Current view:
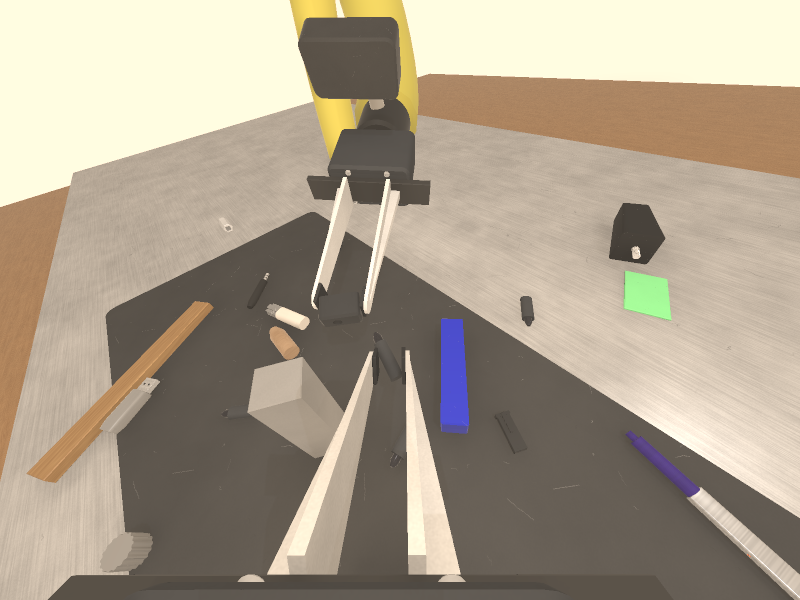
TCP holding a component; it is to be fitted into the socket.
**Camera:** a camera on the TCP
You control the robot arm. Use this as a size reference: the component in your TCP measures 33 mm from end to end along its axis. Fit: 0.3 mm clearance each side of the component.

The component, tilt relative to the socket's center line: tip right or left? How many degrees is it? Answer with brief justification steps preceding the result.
Tip at (375, 332)
30 mm back along its center line: (395, 374)
If it were straight, that would be at (379, 379)
The difference has a component of 16.3 px right
At about 1.64 px/mm, that's 16.3 / 1.64 = 9.9 mm
Its rear end leans asin(9.9 / 30) = 19° that way, so its tip points left
Answer: Left, 19 degrees
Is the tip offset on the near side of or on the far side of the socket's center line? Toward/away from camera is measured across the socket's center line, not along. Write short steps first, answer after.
Tip at (375, 332), socket at (337, 322)
Gap along the axis ≈ 12.7 mm
Pushed straight in, it lands at (373, 315)
Its miss has a component of 4.1 px to the near side
Scale that way ≈ 0.63 px/mm
Offset = 4.1 / 0.63 = 6.5 mm
Answer: Near side
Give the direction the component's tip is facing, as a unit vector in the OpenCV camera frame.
[-0.45, -0.80, 0.40]
